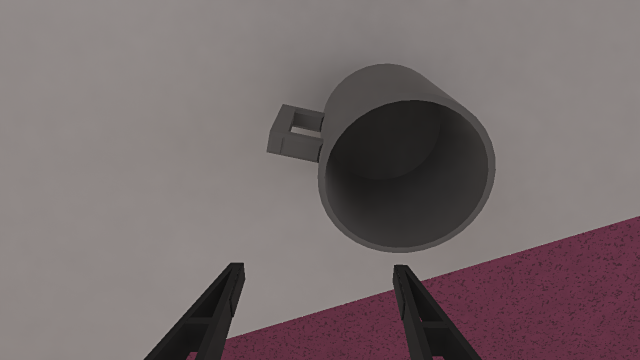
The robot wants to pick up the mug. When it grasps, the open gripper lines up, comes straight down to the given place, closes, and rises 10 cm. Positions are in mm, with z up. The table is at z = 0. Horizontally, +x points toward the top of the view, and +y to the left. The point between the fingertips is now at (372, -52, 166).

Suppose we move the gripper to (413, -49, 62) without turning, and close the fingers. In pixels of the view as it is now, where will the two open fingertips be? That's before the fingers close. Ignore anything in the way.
(274, 81) and (364, 81)

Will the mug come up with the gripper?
No

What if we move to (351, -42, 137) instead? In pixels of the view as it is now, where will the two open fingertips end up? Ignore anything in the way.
(239, 267) and (354, 269)

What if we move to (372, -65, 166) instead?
(287, 271) and (437, 273)
